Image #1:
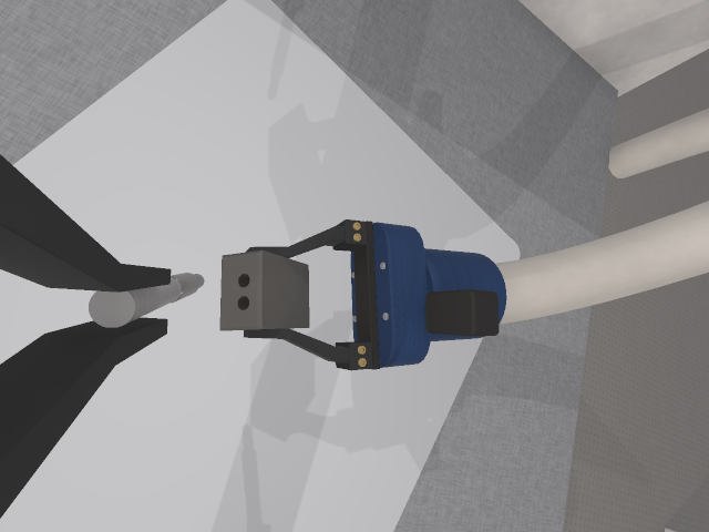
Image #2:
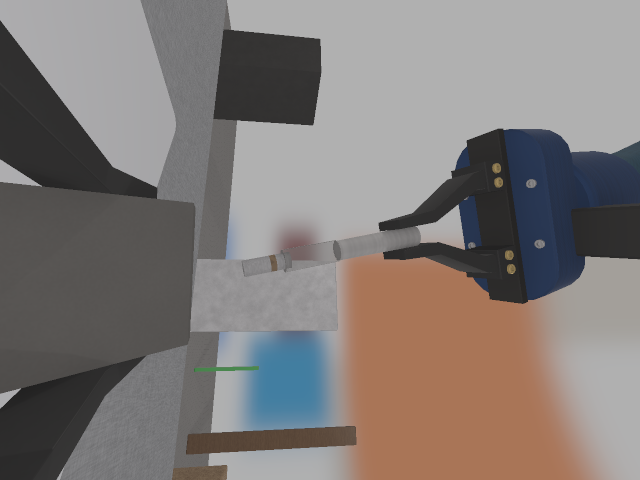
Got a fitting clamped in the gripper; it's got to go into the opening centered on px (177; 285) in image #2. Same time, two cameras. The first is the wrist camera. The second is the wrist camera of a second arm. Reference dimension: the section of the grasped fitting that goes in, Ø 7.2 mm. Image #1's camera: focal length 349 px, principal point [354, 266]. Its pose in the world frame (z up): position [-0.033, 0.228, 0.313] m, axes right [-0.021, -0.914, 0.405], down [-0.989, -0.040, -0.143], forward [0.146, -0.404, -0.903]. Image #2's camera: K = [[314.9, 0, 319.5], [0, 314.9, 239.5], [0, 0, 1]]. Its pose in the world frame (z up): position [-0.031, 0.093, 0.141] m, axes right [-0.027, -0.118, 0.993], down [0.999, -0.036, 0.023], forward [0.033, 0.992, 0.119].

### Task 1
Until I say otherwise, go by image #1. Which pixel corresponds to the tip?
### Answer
[196, 281]
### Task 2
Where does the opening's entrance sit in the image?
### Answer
[243, 280]
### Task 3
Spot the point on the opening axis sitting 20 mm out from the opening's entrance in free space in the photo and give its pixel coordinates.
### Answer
[219, 276]
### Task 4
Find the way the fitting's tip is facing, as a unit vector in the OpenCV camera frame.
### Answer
[-0.20, -0.03, 0.98]
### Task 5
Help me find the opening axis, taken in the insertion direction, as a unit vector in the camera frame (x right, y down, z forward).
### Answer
[0.35, 0.15, 0.92]
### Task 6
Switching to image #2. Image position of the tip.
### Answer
[243, 268]
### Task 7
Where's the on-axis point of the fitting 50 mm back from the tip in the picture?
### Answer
[349, 248]
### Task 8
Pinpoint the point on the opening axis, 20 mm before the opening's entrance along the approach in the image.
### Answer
[227, 280]
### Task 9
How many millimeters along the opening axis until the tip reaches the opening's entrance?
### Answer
31 mm
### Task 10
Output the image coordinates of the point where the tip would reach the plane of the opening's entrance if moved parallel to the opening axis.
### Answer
[171, 274]
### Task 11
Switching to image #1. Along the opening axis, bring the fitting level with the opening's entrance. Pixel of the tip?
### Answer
[237, 286]
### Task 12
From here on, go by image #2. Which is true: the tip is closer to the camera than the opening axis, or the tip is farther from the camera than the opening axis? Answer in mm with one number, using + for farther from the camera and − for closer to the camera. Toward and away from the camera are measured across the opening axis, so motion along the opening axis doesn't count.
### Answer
4
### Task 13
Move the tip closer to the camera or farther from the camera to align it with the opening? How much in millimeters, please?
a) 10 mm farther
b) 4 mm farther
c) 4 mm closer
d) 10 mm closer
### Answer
c
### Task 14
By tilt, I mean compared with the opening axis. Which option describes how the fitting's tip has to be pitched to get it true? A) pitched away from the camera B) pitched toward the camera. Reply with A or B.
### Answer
B
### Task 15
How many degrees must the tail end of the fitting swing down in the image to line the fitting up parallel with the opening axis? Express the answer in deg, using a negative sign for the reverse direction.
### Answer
6
